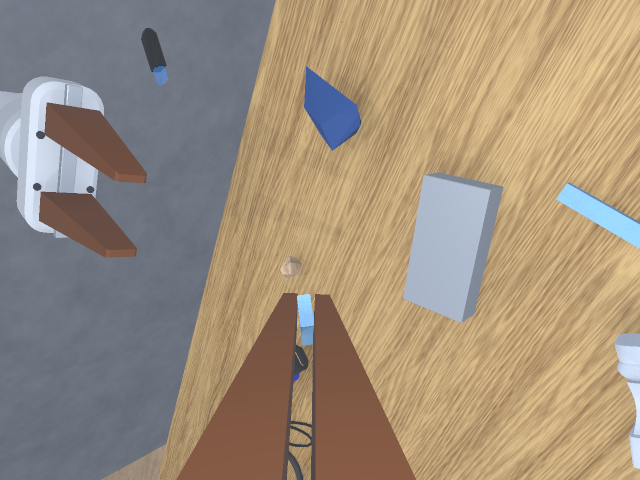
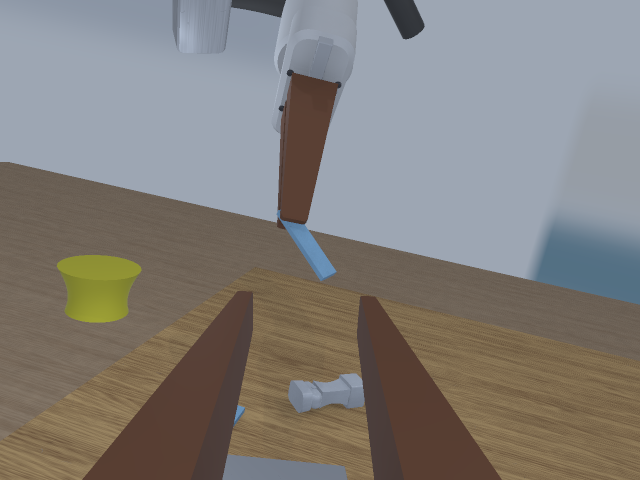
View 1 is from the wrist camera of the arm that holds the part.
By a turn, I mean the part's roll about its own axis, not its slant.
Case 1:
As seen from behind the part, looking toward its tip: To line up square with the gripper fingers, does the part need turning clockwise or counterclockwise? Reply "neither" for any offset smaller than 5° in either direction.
Clockwise
